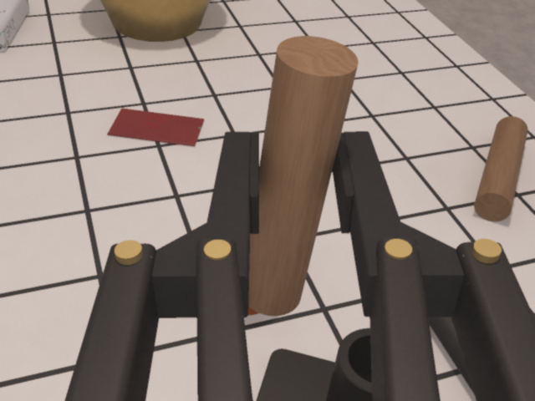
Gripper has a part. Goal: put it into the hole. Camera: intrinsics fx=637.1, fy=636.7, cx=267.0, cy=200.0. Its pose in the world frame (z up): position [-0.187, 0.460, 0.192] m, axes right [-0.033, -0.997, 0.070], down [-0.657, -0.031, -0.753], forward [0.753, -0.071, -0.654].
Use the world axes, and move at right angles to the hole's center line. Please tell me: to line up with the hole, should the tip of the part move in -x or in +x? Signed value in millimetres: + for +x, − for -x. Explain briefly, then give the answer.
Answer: Move right ≈ 32.7 mm, along [-0.26, -0.96, 0.00]
Move away from the camera ≈ 7.2 mm, along [0.96, -0.26, 0.00]
x: 32.7 × -0.26 + 7.2 × 0.96 = -1.6 mm
So: -1.6
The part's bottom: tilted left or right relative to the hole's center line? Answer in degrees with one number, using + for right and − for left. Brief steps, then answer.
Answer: Bottom at (271, 292)
50 mm back along its center line: (301, 140)
If it were straight, that would be at (288, 140)
The difference has a component of 12.0 px right
At about 4.59 px/mm, that's 12.0 / 4.59 = 2.6 mm
Its upper end leans asin(2.6 / 50) = 3° that way, so its bottom points left
So: -3
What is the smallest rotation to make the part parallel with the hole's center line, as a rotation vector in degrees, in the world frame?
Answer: [-3, 0, 0]
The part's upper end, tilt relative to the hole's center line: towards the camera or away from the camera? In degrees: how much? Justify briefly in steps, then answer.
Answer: If it were straight, the part would be seen about 41° from end-on
It's seen about 42° from end-on
Its upper end leans 42 - 41 = 1° away from the camera, so its bottom points towards the camera
So: Away, 1 degree
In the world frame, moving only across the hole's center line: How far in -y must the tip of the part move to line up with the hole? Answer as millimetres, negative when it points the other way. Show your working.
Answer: Move right ≈ 32.7 mm, along [-0.26, -0.96, 0.00]
Move away from the camera ≈ 7.2 mm, along [0.96, -0.26, 0.00]
y: 32.7 × -0.96 + 7.2 × -0.26 = -33.3 mm
So: +33.3
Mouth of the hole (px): (376, 358)
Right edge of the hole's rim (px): (405, 365)
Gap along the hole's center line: 27.0 mm
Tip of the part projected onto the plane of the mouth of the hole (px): (264, 352)
